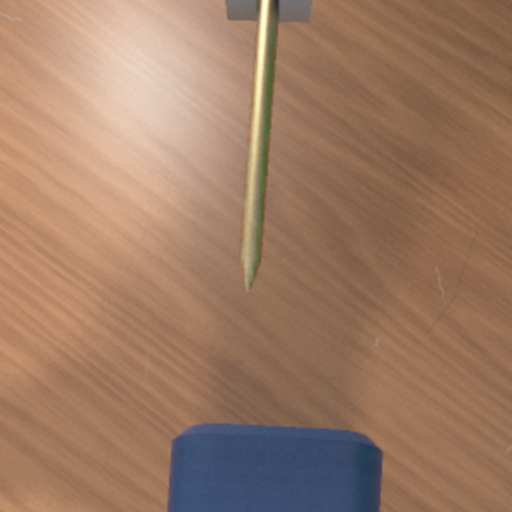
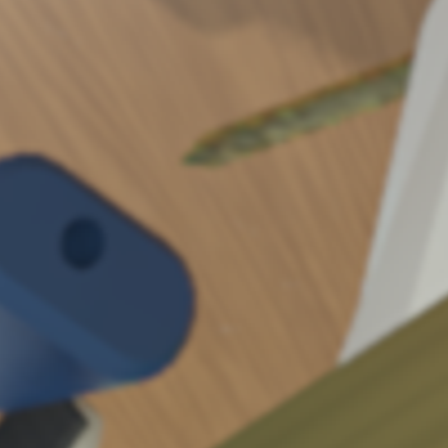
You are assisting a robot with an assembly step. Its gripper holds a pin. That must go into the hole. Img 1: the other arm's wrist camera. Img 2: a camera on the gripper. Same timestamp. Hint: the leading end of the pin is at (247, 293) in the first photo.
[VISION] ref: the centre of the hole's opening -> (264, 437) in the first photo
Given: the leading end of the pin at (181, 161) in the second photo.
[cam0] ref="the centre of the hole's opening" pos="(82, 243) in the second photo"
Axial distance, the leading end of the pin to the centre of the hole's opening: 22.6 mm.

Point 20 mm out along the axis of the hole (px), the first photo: (272, 304)
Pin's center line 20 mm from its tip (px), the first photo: (256, 167)
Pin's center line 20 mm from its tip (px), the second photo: (307, 113)
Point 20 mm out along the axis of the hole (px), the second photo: (186, 210)
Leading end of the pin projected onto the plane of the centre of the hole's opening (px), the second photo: (65, 202)
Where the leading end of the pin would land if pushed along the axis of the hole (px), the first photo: (238, 440)

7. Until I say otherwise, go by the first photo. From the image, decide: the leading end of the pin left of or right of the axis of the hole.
Left

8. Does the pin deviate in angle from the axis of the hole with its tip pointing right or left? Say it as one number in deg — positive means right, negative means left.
-0.5

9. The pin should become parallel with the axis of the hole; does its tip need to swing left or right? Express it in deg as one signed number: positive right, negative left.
+0.5

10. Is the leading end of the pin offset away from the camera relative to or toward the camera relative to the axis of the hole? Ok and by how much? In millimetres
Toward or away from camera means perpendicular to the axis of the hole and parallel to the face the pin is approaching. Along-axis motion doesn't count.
Away, 2.5 mm

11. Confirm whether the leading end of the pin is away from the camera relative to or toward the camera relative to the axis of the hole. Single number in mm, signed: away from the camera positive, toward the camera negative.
+2.5

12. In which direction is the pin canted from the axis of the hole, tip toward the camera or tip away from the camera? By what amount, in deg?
Toward, 1.6°
